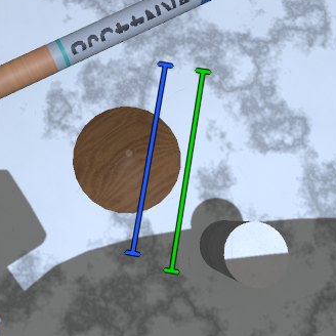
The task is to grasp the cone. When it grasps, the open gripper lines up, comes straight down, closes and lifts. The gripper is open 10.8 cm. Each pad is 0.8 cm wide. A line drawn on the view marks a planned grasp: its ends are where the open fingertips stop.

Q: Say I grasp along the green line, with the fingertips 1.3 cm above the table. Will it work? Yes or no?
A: No
